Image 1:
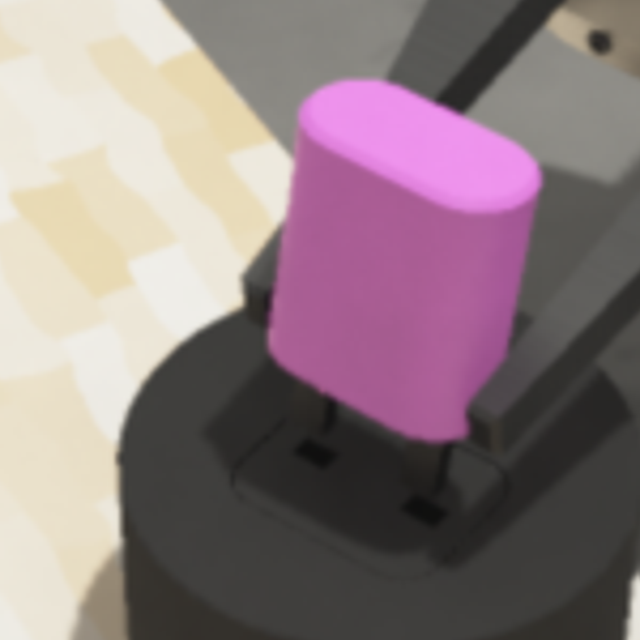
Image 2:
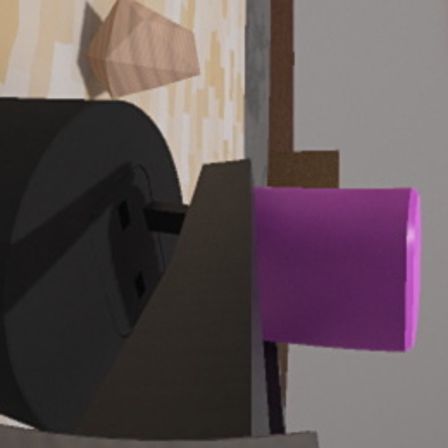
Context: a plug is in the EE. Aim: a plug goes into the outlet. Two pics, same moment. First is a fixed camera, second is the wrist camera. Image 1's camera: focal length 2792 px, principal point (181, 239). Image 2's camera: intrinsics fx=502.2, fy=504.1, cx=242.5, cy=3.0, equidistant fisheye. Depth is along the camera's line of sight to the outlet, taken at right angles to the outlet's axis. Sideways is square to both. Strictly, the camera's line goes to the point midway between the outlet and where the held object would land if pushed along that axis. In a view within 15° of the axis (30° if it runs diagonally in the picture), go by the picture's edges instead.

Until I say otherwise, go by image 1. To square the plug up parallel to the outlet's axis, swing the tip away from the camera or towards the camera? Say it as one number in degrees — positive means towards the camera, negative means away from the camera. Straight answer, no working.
-5.1
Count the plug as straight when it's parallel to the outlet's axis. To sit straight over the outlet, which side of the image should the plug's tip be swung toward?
Right
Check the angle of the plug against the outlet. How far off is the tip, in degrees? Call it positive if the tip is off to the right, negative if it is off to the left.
-6.7°
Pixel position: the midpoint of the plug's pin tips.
(366, 456)
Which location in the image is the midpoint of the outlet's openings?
(369, 481)
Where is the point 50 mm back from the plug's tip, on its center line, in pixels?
(408, 204)
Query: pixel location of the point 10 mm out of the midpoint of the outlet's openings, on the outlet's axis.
(370, 437)
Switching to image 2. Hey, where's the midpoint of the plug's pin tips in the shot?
(157, 252)
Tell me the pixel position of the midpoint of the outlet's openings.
(132, 251)
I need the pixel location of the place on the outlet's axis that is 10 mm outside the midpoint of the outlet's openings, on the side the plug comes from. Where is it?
(168, 256)
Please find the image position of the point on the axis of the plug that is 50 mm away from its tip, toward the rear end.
(360, 272)
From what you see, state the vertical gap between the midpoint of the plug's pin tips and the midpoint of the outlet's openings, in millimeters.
6.6 mm
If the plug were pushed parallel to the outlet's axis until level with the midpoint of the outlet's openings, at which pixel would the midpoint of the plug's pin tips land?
(133, 249)
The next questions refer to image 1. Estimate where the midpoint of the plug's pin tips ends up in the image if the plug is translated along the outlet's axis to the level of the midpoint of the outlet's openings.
(365, 485)
